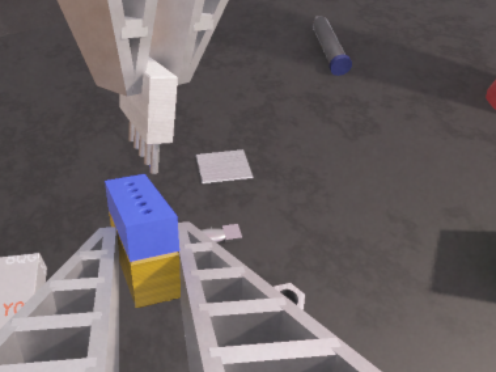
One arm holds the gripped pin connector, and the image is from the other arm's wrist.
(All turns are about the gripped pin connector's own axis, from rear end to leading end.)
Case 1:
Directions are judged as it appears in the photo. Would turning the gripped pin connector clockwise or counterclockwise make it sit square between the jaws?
Counterclockwise
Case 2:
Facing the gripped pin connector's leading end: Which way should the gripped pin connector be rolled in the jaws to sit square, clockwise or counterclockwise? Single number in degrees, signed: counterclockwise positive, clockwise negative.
-28
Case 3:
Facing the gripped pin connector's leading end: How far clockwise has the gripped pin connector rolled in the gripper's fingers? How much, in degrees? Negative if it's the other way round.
-28
